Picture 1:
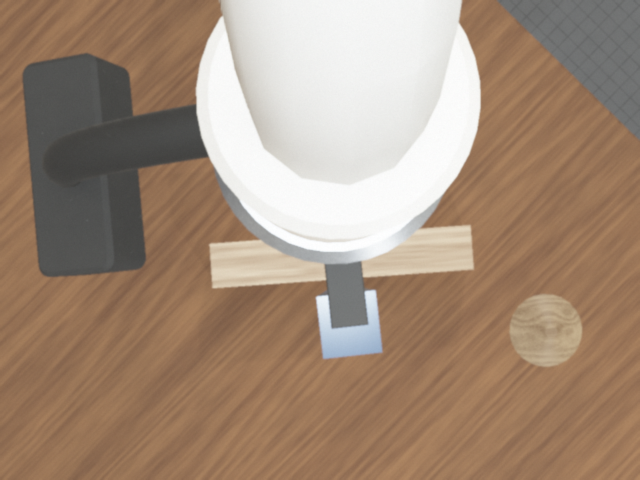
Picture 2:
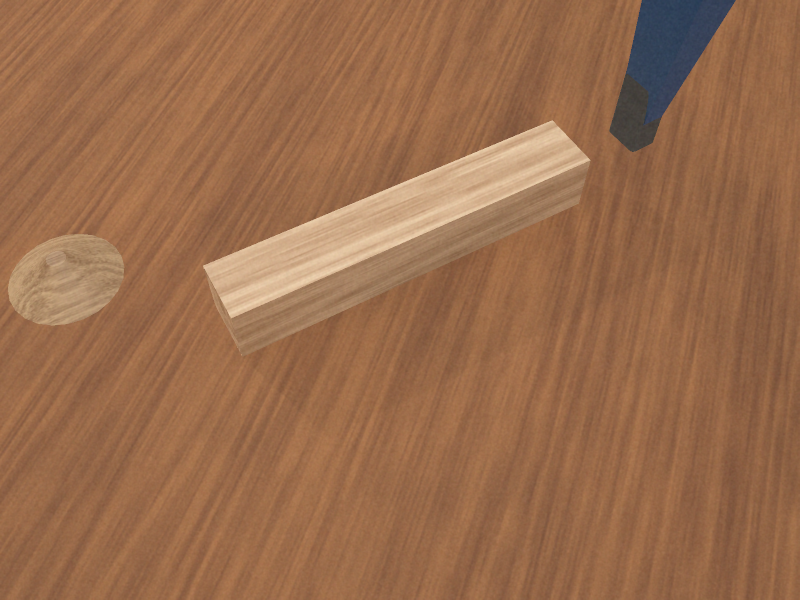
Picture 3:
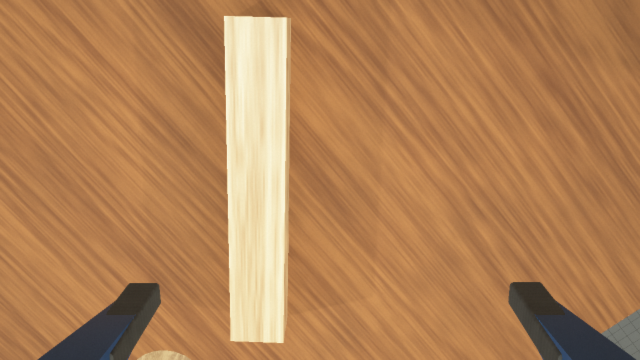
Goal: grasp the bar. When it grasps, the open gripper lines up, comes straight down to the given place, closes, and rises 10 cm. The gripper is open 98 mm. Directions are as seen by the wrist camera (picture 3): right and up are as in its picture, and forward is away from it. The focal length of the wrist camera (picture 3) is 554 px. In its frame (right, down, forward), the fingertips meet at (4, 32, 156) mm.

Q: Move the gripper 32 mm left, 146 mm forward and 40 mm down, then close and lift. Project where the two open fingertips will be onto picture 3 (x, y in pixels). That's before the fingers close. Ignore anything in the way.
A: (178, 312) and (357, 311)

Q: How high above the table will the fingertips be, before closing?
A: 11 mm

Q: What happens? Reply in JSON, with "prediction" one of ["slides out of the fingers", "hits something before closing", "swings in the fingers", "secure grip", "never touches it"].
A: {"prediction": "secure grip"}
